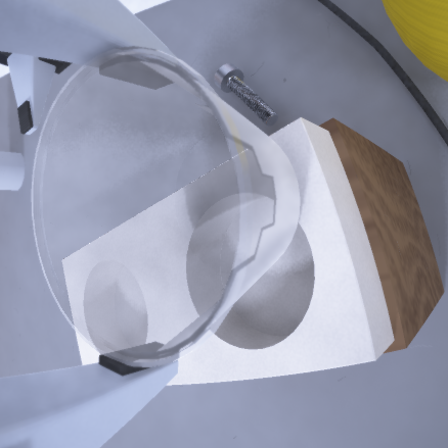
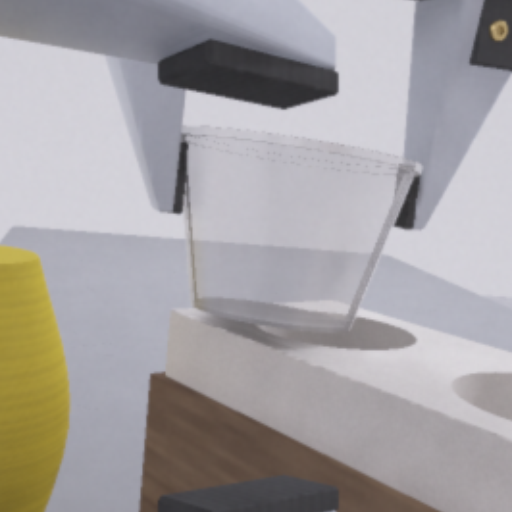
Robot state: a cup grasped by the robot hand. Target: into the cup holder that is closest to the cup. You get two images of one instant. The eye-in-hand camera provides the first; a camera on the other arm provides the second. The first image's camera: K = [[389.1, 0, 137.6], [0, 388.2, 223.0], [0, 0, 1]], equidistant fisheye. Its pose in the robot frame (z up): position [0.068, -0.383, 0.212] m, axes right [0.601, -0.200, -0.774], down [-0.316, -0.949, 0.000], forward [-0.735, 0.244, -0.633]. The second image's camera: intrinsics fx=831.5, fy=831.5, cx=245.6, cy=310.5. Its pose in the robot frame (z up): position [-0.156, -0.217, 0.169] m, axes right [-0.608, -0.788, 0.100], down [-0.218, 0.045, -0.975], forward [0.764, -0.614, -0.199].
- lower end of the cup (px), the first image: (230, 201)
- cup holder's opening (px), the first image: (243, 272)
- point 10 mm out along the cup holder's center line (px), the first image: (221, 275)
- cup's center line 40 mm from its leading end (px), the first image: (120, 208)
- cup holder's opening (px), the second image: (334, 328)
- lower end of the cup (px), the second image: (270, 315)
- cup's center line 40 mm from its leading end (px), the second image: (294, 163)
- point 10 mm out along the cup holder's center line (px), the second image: (338, 293)
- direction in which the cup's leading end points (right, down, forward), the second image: [-0.15, 0.98, 0.12]
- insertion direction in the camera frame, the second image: [-0.10, 0.98, 0.20]
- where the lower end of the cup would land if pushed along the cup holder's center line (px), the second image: (268, 328)
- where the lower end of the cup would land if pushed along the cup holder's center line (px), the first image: (238, 201)
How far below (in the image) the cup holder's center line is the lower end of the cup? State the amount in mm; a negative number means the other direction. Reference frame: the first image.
-20.2
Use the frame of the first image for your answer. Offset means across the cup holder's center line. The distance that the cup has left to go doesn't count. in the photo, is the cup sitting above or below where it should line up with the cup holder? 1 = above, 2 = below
1
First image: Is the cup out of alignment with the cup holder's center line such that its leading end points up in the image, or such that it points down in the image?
up
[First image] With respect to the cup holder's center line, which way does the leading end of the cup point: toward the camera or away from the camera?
away
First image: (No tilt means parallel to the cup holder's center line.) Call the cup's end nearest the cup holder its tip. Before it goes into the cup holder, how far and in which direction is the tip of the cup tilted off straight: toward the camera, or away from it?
3° away from the camera
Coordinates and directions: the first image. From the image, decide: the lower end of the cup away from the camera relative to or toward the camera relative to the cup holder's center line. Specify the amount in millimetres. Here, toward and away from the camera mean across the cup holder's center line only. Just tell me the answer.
away, 0.7 mm
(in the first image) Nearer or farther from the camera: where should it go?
nearer
